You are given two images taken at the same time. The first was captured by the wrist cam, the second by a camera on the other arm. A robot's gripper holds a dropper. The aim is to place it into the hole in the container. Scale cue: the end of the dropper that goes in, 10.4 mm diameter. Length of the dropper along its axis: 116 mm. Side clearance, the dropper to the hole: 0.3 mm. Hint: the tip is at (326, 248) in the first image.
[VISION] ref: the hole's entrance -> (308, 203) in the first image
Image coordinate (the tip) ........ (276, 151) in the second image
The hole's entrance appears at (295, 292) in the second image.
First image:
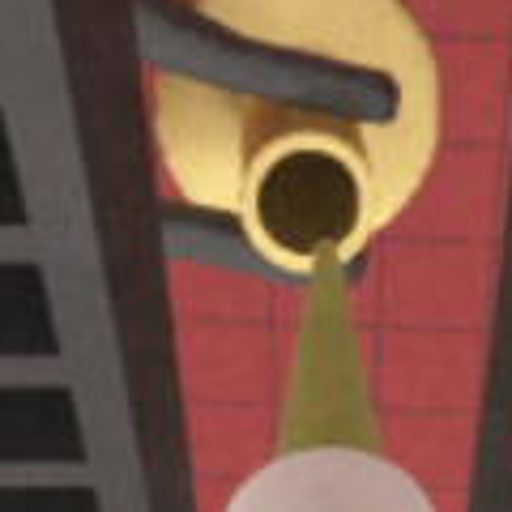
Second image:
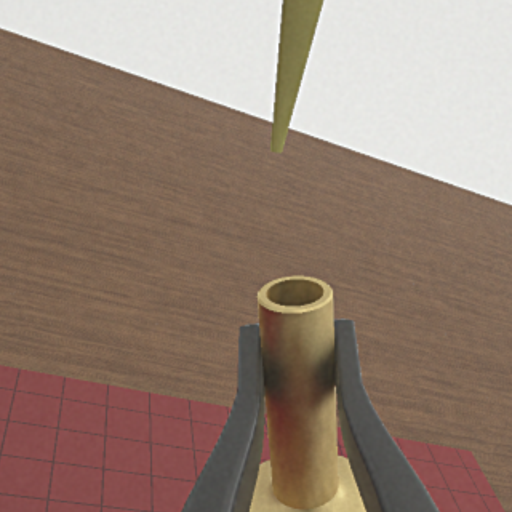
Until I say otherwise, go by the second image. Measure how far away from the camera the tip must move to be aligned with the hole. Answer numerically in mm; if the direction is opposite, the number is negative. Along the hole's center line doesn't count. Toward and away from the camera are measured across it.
-0.6
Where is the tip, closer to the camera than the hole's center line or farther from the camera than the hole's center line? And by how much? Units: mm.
Farther, 0.6 mm
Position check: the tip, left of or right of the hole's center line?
Left
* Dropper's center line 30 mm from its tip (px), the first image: (328, 420)
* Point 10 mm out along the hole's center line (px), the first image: (311, 225)
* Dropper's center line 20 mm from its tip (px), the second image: (297, 31)
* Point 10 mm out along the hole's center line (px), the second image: (292, 243)
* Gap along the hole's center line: 27.3 mm
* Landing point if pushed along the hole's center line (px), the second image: (284, 291)
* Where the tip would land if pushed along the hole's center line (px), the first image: (317, 185)
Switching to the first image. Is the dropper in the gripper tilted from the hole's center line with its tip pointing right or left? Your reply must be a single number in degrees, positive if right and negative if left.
1.4
